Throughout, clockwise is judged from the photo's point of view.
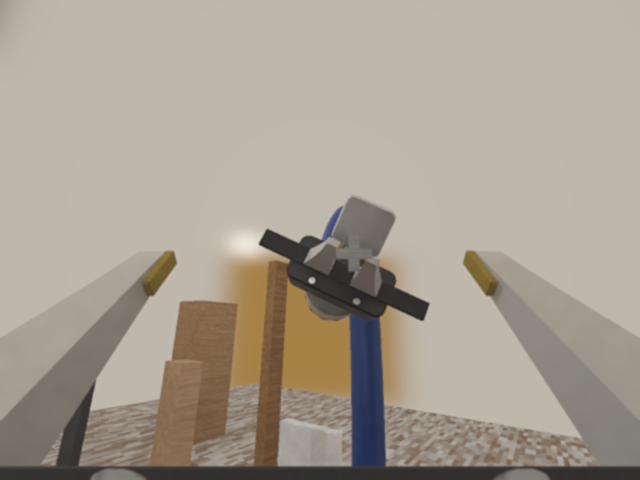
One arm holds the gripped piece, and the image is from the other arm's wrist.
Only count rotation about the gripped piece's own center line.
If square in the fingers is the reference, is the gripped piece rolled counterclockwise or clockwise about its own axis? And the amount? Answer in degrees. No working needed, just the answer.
counterclockwise, 24 degrees

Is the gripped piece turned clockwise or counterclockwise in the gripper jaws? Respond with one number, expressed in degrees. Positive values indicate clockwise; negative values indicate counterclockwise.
-24
